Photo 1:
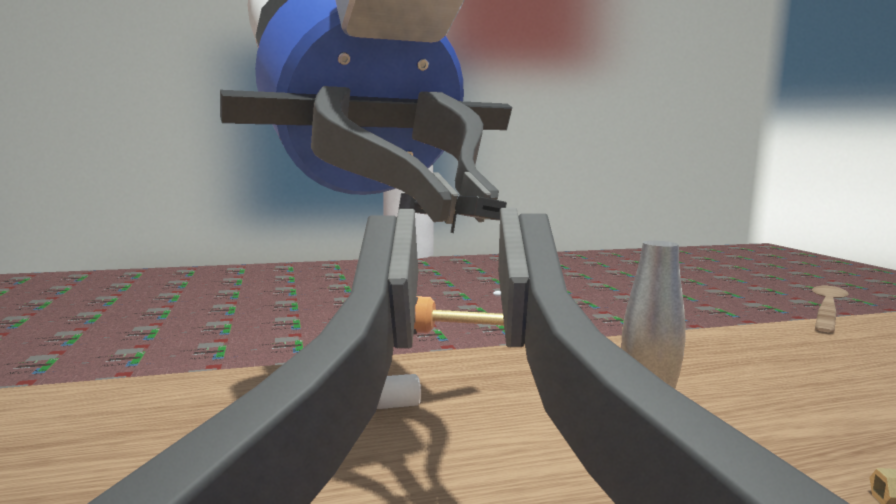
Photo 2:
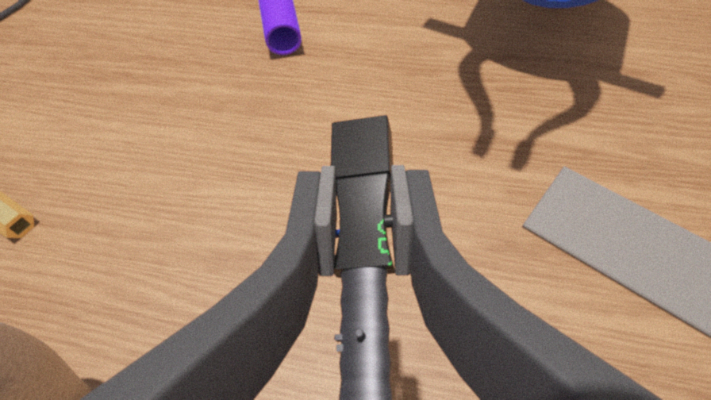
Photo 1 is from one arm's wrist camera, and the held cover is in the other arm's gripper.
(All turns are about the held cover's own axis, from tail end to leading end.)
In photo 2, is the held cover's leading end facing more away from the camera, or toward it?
Away

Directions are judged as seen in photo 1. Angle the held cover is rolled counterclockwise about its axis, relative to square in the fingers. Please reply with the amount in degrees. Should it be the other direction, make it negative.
-11

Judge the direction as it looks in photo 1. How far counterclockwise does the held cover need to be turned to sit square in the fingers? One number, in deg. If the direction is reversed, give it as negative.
+11

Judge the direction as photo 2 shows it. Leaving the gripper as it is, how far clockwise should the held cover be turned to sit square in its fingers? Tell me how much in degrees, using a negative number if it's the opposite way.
+11
